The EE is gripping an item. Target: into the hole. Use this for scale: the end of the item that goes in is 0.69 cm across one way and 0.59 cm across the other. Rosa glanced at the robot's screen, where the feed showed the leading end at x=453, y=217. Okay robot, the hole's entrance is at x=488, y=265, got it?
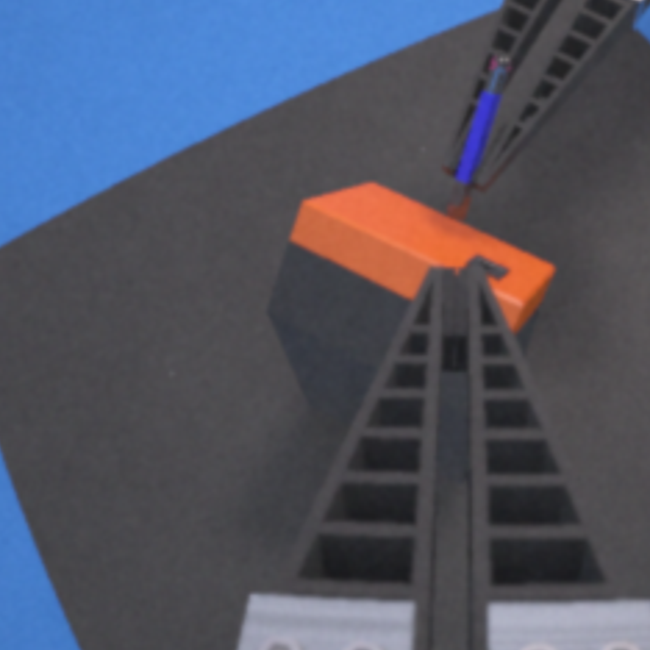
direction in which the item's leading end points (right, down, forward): [-0.29, 0.90, 0.31]

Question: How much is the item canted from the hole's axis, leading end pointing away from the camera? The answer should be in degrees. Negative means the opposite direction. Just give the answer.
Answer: 0
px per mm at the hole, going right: 3.2
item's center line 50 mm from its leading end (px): x=498, y=75

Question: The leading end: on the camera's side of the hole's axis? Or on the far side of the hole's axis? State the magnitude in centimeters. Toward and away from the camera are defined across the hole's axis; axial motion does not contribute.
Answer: Unclear from this view: somewhere between 1.1 cm to the far side and 2.4 cm to the far side. A closer look or another angle would help.
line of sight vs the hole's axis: 74 degrees
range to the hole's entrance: 25.0 cm
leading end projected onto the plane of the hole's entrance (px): x=448, y=229

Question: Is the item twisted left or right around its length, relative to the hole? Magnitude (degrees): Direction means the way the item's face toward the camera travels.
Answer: Hard to tell from this view: somewhere between 20 degrees left and 43 degrees right. I'd look again from closer, or from another side.
